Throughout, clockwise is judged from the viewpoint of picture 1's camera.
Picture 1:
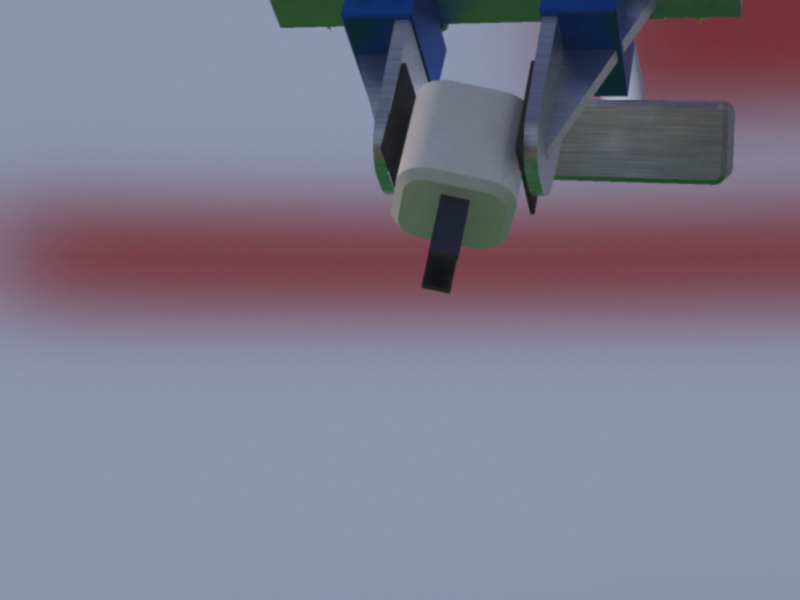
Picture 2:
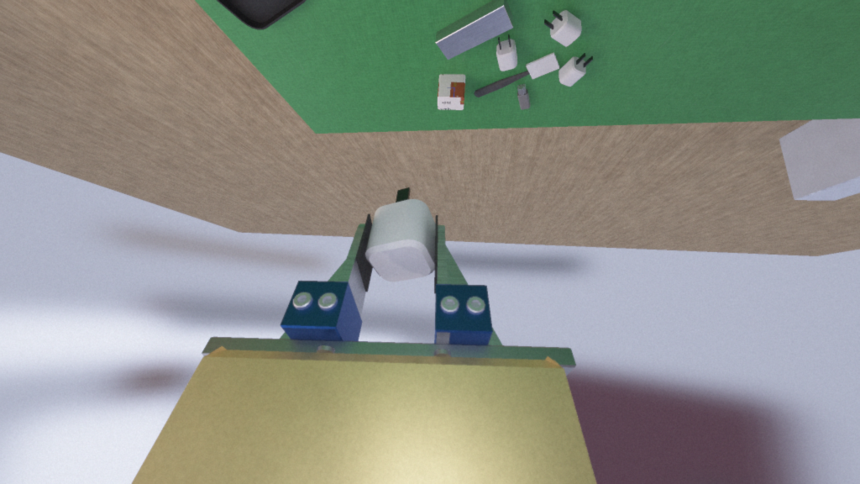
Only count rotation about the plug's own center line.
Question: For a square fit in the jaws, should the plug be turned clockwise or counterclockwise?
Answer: counterclockwise
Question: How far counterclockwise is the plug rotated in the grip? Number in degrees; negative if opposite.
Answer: -18
